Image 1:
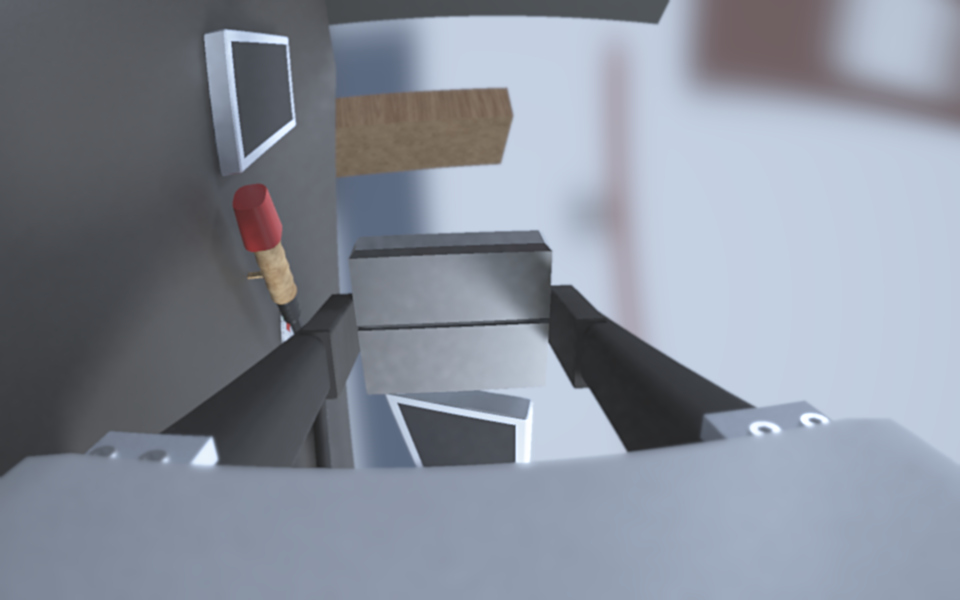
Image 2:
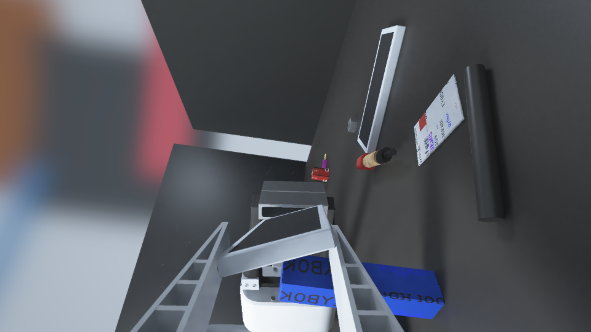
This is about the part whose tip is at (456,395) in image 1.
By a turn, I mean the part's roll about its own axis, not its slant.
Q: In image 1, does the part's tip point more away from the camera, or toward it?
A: Toward

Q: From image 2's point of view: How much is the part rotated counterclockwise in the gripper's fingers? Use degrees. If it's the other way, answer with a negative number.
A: 17

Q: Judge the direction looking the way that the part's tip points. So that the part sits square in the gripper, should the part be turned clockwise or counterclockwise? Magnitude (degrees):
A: Clockwise, 17°

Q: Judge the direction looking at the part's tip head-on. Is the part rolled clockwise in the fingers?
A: Yes

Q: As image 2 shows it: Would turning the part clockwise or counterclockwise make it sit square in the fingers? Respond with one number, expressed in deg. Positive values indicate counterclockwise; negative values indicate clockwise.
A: -17
